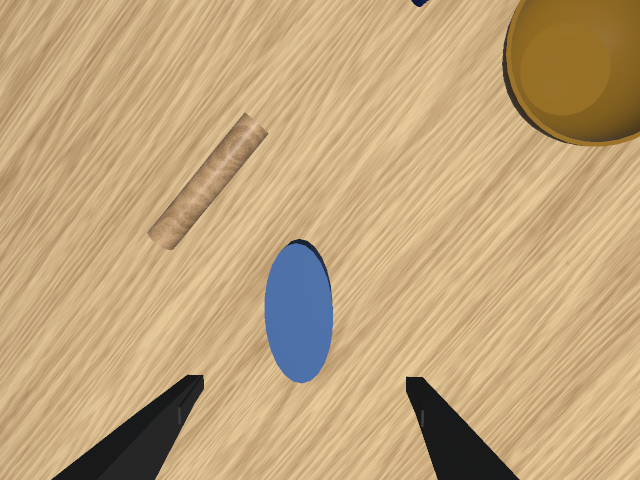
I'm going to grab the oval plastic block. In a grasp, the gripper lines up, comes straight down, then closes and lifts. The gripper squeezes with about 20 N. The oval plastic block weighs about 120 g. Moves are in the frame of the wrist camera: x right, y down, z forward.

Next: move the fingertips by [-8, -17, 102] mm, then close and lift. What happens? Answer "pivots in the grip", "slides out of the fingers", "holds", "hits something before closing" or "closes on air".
holds

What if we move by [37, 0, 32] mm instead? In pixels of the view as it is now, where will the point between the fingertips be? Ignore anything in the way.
[373, 359]

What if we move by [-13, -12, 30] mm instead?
[282, 339]
